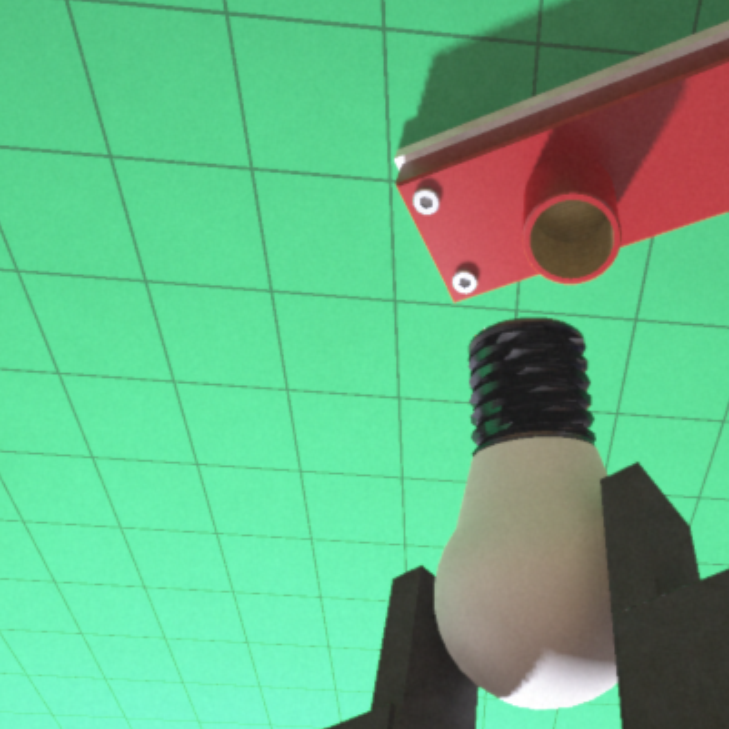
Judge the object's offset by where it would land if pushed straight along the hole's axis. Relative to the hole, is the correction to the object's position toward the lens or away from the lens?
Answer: Away from the lens
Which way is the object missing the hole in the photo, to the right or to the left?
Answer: It's missing it to the left.
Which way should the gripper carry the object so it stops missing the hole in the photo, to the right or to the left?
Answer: It should carry it to the right.
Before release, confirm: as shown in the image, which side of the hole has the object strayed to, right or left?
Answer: Left
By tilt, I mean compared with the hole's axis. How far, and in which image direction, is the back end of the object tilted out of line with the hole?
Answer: 3° to the right
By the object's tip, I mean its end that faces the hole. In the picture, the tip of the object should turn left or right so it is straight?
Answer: right
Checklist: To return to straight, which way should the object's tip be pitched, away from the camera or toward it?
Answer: The tip should be pitched 30° away from the camera.
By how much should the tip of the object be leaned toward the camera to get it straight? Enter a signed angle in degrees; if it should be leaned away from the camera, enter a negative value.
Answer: -30°
